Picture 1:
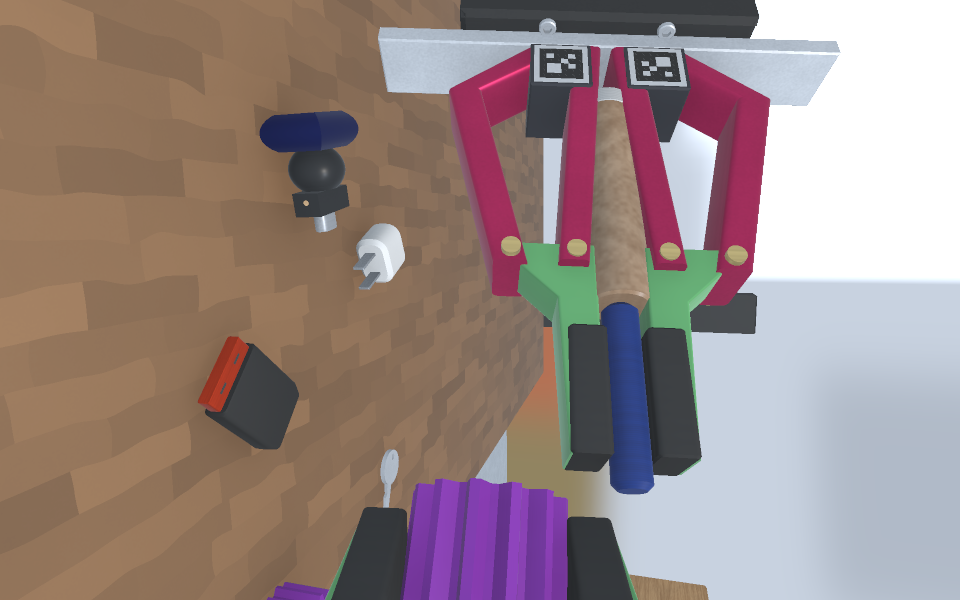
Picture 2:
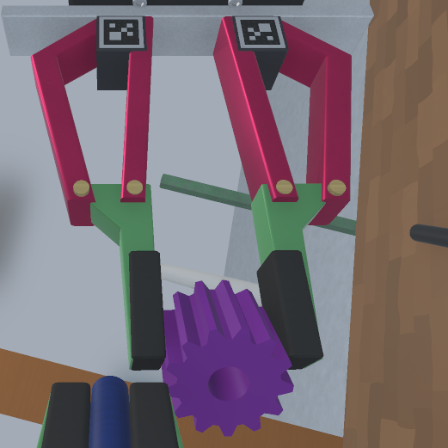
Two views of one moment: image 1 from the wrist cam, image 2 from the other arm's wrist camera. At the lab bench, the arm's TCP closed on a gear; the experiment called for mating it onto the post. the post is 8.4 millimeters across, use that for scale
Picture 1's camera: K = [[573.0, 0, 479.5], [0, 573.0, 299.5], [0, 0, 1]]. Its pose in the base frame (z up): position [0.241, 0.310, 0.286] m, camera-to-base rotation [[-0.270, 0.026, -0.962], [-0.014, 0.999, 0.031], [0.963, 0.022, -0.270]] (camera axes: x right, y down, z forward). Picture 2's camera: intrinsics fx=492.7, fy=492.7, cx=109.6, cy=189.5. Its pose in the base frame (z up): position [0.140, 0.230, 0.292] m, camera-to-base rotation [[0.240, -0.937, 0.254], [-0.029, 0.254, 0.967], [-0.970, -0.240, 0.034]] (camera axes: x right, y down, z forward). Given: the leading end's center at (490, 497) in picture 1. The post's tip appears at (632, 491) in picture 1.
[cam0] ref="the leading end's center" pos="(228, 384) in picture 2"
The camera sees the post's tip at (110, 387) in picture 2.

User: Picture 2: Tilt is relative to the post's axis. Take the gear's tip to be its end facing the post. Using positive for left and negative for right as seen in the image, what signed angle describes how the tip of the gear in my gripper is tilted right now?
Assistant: 2°

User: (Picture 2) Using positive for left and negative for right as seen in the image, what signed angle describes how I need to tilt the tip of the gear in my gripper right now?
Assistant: -2°

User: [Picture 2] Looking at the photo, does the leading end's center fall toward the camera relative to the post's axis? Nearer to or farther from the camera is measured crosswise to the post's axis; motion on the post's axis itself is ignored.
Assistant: No

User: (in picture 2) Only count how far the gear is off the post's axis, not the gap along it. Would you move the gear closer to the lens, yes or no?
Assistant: Yes

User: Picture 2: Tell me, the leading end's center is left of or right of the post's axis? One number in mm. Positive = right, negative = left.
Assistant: +27.1

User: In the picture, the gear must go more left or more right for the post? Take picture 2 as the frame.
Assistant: More left

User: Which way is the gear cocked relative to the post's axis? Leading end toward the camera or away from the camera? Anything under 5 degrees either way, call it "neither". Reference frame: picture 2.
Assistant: neither

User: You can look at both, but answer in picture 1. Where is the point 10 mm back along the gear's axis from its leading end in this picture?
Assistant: (486, 552)

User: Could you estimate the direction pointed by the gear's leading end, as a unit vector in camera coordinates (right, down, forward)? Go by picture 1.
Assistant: [0.08, -0.86, 0.50]

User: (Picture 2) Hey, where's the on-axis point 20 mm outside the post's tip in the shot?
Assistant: (110, 338)

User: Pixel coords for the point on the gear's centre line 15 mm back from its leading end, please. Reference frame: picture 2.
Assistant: (217, 345)

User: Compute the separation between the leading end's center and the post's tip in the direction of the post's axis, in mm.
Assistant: 2.3

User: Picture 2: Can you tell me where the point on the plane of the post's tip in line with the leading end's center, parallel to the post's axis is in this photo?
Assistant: (230, 390)

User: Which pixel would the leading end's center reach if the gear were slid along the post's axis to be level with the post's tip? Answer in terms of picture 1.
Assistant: (490, 484)
